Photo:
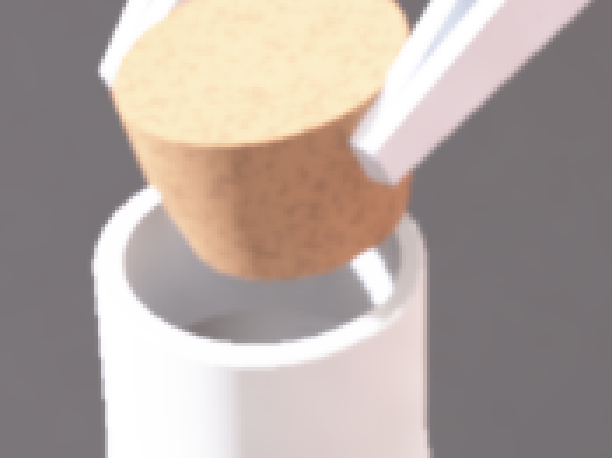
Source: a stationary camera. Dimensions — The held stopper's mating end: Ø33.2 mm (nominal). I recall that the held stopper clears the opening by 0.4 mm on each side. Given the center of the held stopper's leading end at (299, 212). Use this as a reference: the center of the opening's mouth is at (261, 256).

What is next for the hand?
Tilt the held stopper's top 10° right and 3° to the near side, pivoting on its bottom. Shift the held stopper 5 mm left and 2 mm to the near side. Then slide it straight in.
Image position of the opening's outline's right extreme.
(400, 251)
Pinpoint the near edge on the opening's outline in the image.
(263, 346)
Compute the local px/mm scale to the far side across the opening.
5.2
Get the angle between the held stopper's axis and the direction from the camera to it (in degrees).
55°
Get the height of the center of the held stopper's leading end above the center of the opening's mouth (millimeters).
5 mm
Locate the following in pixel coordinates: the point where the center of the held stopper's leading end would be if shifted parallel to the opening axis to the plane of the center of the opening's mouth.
(299, 244)
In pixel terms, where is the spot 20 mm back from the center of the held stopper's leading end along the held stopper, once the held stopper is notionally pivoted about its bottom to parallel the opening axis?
(294, 78)
